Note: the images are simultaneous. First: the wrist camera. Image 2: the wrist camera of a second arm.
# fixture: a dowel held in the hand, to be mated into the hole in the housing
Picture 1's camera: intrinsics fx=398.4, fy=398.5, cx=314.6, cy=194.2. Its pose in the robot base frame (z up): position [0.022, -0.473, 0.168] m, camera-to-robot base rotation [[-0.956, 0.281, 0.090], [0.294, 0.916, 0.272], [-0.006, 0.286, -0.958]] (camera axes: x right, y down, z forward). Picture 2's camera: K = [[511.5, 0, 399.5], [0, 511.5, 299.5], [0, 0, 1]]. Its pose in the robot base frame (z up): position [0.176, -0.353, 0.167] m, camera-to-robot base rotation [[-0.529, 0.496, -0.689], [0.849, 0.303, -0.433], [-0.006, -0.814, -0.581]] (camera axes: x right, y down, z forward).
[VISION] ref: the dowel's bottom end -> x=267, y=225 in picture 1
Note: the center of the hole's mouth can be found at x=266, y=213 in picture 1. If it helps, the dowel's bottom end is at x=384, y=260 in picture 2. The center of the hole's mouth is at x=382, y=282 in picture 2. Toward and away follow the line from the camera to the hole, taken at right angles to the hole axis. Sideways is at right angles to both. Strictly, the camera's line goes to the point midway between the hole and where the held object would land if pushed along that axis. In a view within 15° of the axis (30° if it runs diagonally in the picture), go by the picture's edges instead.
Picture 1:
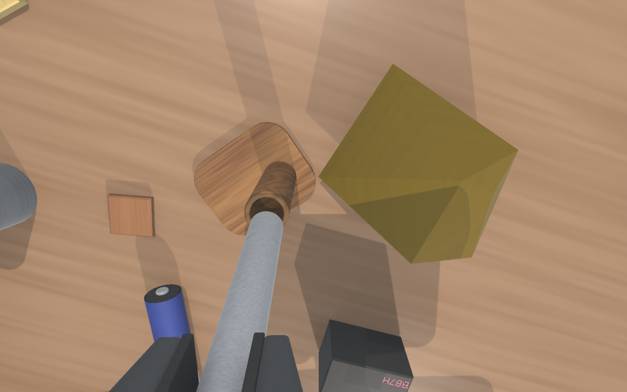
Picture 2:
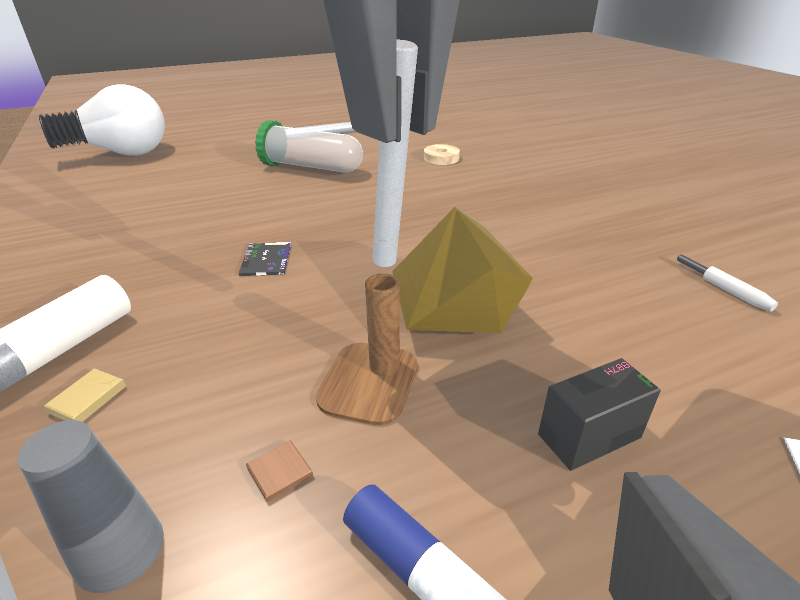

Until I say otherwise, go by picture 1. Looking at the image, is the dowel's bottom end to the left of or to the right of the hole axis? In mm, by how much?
1 mm right
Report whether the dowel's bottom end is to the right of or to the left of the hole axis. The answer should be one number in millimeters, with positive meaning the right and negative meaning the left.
1
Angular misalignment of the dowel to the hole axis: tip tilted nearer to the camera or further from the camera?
nearer
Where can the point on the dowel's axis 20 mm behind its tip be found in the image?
x=256, y=270
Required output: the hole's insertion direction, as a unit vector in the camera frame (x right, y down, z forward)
[0.01, -0.29, 0.96]
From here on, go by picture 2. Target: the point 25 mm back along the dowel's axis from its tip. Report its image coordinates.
x=389, y=200
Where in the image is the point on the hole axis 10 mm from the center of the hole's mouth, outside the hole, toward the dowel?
x=381, y=258
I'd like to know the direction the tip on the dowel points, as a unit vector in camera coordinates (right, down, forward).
[-0.09, 0.74, 0.66]
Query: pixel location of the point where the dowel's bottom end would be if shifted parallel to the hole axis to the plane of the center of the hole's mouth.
x=384, y=281
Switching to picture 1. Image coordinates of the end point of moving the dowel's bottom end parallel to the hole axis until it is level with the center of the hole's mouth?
x=270, y=213
